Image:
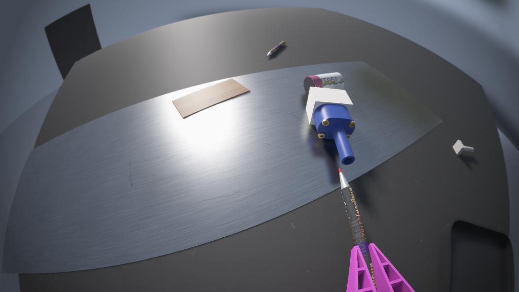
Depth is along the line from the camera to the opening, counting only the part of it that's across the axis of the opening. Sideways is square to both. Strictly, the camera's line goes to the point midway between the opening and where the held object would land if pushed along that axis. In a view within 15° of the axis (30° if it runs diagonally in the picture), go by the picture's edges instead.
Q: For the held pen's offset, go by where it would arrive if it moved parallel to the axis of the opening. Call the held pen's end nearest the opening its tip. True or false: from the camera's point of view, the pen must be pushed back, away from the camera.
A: True
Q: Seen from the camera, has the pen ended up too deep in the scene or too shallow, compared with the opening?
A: Too shallow
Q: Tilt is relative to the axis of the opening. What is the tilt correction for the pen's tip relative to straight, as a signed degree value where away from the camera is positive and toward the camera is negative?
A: +2°
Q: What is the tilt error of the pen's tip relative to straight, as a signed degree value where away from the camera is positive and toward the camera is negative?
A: -2°
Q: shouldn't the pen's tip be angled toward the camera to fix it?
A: no
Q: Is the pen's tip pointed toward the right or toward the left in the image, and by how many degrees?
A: Toward the left, 3°
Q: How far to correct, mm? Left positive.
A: -9 mm
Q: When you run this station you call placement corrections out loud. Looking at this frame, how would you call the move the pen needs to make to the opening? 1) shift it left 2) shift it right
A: 2
